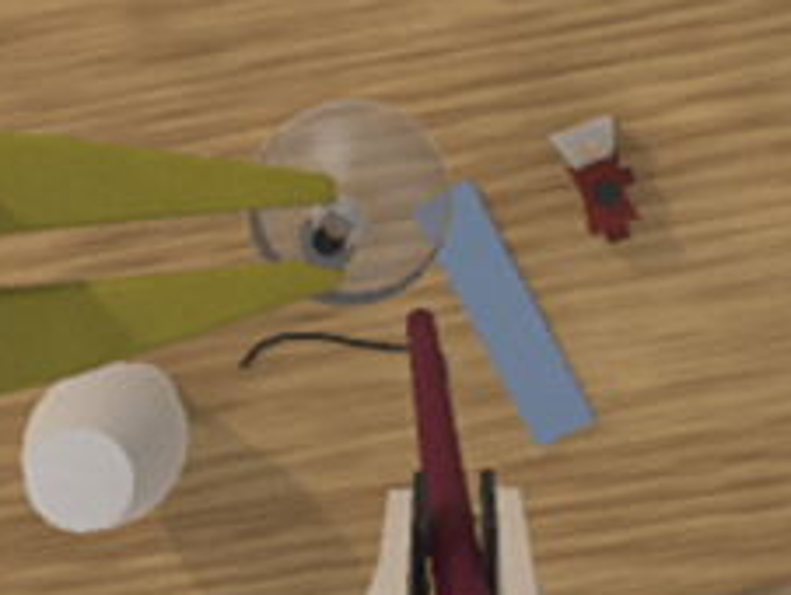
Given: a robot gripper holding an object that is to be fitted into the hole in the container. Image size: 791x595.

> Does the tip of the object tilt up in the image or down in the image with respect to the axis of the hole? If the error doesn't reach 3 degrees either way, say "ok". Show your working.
Tip at [420, 322]
50 mm back along its center line: [431, 395]
If it were straight, that would be at [415, 383]
The difference has a component of 12.1 px down in the image
At about 6.34 px/mm, that's 12.1 / 6.34 = 1.9 mm
Its rear end leans asin(1.9 / 50) = 2° that way, so its tip points up in the image
So: ok
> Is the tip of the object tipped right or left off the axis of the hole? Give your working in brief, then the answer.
Tip at [420, 322]
50 mm back along its center line: [431, 395]
If it were straight, that would be at [415, 383]
The difference has a component of 15.6 px right
At about 6.47 px/mm, that's 15.6 / 6.47 = 2.4 mm
Its rear end leans asin(2.4 / 50) = 3° that way, so its tip points left
So: left
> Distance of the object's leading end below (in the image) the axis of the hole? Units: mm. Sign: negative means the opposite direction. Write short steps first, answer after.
Tip at [420, 322], hole at [328, 240]
Gap along the axis ≈ 15.3 mm
Pushed straight in, it lands at [421, 307]
Its miss has a component of 67.0 px down in the image
Scale that way ≈ 4.97 px/mm
Offset = 67.0 / 4.97 = 13.5 mm
So: 13.5
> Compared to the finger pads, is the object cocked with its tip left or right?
left
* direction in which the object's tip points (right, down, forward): [-0.06, -0.14, 0.99]
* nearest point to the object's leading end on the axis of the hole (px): [321, 251]
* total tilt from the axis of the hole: 4 degrees
